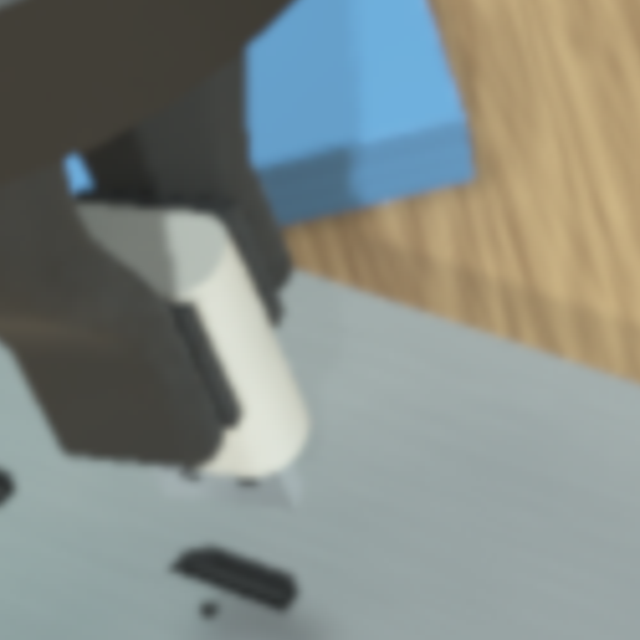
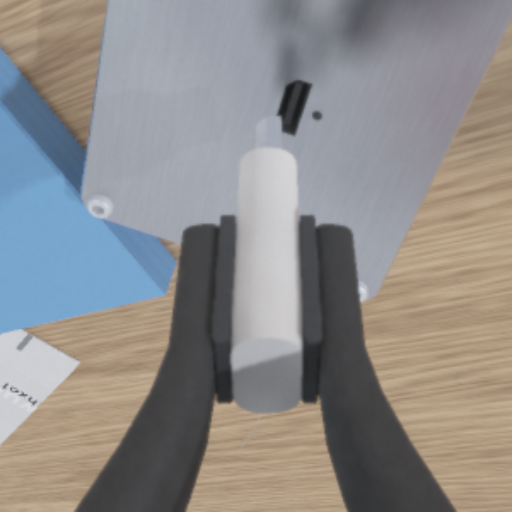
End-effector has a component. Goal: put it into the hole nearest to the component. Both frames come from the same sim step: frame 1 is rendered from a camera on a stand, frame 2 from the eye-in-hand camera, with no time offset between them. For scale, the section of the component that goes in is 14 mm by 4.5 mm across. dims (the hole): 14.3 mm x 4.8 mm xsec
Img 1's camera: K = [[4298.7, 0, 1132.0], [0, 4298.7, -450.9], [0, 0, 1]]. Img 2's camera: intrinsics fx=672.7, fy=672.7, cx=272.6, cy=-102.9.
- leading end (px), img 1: [238, 484]
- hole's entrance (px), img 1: [238, 575]
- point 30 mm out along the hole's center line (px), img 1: [197, 360]
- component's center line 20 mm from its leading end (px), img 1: [183, 367]
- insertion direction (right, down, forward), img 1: [0.02, 0.83, 0.56]
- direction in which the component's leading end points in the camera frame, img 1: [0.12, 0.72, 0.69]
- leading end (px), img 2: [268, 142]
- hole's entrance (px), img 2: [291, 107]
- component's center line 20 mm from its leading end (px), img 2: [267, 244]
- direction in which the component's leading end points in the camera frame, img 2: [0.00, -0.49, 0.87]
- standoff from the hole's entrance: 0.0103 m
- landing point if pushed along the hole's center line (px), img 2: [278, 104]
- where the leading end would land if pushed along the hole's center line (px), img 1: [251, 556]
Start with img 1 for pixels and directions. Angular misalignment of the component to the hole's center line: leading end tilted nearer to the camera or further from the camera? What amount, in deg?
8° further
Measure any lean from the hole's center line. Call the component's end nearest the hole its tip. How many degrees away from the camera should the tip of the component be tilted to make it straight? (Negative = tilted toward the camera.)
-8°
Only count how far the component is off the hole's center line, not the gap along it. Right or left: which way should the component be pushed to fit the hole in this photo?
It should be pushed to the left.
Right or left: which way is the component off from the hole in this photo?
It's off to the right.
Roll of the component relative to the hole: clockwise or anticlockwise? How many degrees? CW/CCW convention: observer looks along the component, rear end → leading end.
13° anticlockwise
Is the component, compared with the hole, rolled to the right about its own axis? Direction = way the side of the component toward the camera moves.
yes
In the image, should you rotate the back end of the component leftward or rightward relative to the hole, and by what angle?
Rightward, 9°
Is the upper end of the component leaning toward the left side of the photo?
Yes
